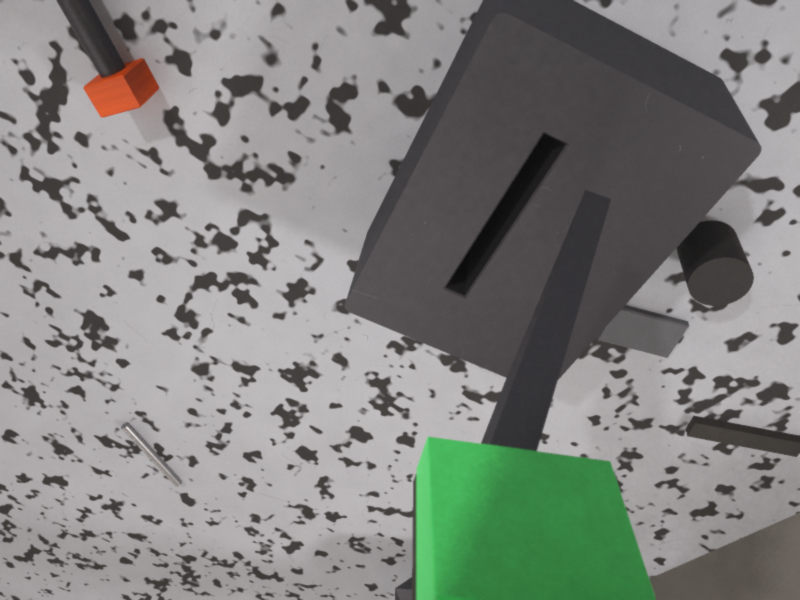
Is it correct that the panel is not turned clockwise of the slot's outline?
Yes
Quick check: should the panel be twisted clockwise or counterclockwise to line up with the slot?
clockwise
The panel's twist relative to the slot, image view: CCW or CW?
CCW
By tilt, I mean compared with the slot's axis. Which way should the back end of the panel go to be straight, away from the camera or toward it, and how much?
Away from the camera, 7 degrees.
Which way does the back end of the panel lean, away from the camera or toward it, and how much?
Toward the camera, 7 degrees.
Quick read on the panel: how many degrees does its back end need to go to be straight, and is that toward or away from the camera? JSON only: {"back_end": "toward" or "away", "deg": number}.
{"back_end": "away", "deg": 7}
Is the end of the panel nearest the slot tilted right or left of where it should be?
right
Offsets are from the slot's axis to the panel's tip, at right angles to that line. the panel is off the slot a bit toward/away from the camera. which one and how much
toward, 6 mm
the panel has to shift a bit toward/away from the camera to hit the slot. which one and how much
away, 6 mm
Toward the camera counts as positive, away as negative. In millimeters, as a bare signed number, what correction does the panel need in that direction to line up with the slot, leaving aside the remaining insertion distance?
-6
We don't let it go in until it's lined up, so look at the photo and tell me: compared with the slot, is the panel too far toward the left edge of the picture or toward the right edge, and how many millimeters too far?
Toward the right edge, 13 mm
